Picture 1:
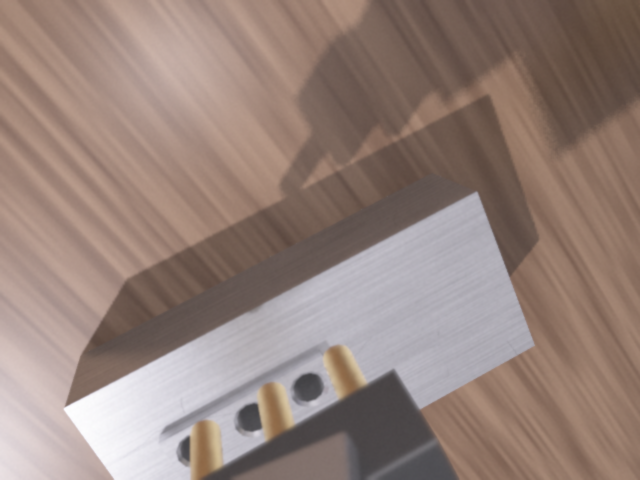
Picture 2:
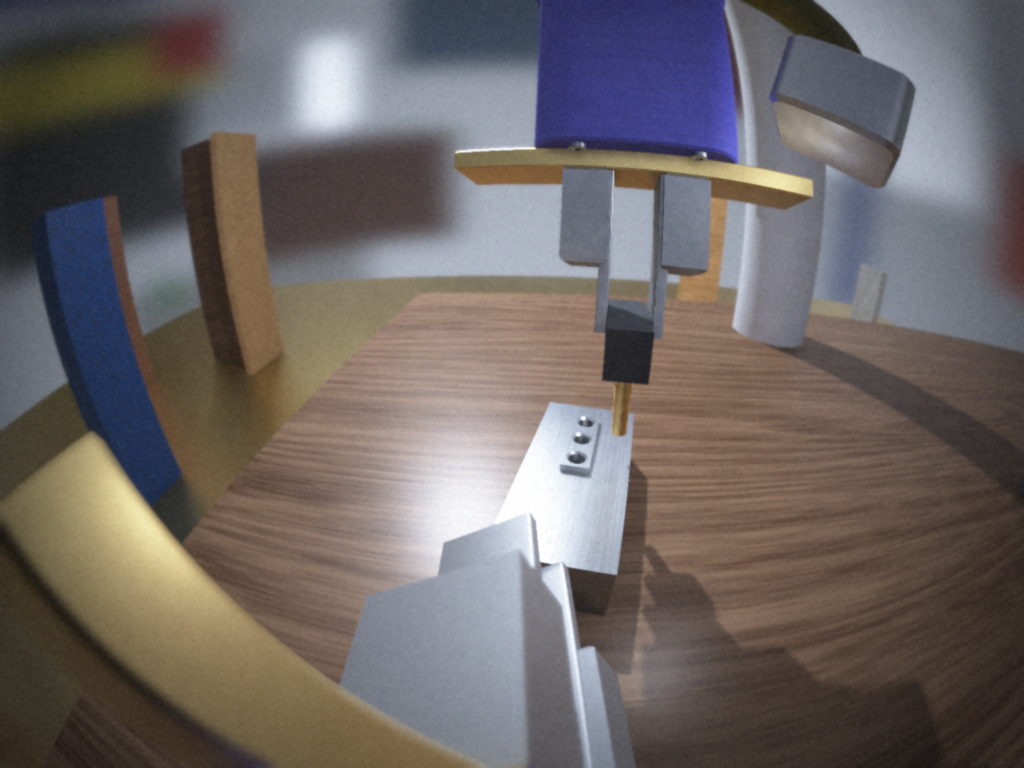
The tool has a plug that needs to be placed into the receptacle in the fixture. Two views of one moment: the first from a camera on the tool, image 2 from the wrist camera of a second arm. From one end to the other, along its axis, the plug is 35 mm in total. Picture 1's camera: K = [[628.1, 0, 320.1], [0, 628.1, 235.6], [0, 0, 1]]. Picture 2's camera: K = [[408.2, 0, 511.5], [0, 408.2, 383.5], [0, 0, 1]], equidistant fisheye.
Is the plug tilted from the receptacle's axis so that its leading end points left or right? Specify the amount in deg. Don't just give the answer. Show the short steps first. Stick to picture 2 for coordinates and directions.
Leading end at (619, 414)
30 mm back along its center line: (627, 327)
If it were straight, that would be at (629, 329)
The difference has a component of 2.0 px left
At about 3.23 px/mm, that's 2.0 / 3.23 = 0.6 mm
Its rear end leans asin(0.6 / 30) = 1° that way, so its leading end points right
=> 1 degree right
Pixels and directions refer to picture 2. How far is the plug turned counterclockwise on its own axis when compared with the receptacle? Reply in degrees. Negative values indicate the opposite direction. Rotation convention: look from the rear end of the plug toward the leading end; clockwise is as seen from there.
+3
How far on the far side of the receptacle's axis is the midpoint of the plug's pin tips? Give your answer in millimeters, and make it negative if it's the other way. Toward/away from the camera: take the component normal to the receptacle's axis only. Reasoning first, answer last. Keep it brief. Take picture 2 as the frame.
Picture 2: leading end at (619, 414), receptacle at (581, 438)
Picture 1: leading end at (271, 395), receptacle at (253, 419)
Let g be the gap along the axis, d the offset away from picture 2's camera, and s the offset to the right in picture 2
s ≈ 12.1 mm
In picture 2 it looks 9.2 mm out along the axis: 0.83 g + 0.56 d - 0.03 s = 9.2
In picture 1 it looks 3.6 mm across the axis (right is positive): -0.95 d - 0.3 s = 3.6
Solving: g = 16.7 mm, d = -7.6 mm
=> -7.6
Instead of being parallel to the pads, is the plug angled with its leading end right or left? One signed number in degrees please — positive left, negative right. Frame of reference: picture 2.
-1
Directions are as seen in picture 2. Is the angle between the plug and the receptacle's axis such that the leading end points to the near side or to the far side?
near side
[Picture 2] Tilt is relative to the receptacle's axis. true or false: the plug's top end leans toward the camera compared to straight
false
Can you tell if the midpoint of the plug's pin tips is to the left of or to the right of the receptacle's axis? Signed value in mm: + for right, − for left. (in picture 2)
+12.1
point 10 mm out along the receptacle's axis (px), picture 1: (260, 450)
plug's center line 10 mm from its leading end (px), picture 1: (280, 431)
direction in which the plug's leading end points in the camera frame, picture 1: [-0.20, -0.30, 0.94]
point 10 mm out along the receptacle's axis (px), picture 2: (584, 415)
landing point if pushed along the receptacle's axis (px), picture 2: (613, 454)
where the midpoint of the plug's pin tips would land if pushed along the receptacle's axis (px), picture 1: (257, 350)
